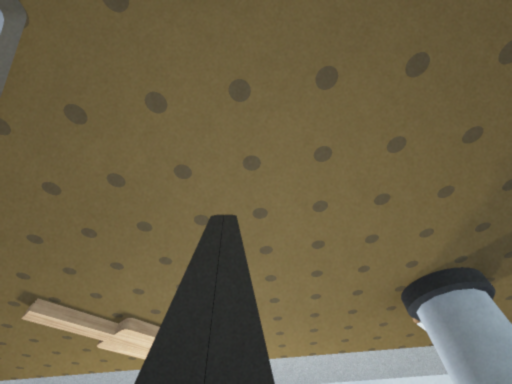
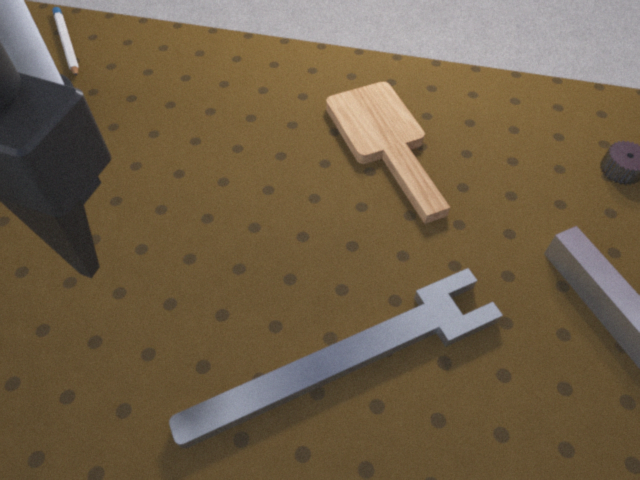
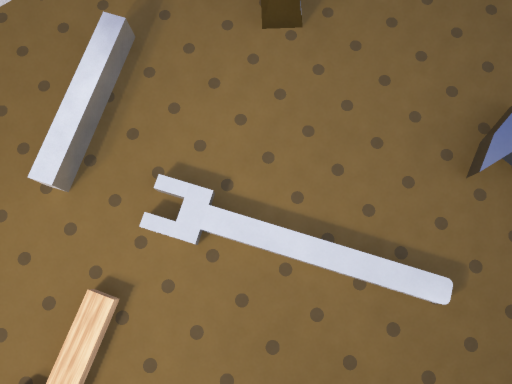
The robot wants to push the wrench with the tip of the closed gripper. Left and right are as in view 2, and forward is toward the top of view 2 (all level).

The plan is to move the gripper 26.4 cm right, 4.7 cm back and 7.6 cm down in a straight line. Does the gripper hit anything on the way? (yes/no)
yes
